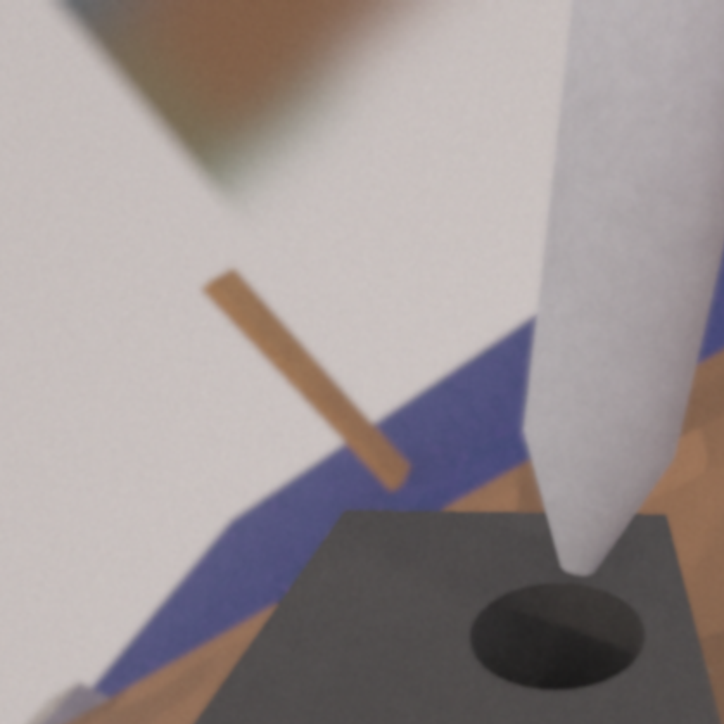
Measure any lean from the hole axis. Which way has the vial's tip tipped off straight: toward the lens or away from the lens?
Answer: Toward the lens, by 9.0°.
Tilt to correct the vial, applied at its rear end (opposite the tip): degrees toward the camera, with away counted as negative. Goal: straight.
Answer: 9.0°
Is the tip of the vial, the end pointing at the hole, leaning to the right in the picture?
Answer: No
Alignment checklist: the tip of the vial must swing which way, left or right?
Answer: right
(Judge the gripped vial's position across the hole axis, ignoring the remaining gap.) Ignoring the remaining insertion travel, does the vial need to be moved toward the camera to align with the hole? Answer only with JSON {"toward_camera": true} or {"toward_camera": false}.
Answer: {"toward_camera": true}
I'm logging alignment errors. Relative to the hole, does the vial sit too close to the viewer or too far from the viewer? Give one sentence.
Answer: It sits too far from the viewer.
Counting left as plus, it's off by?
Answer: -2 mm
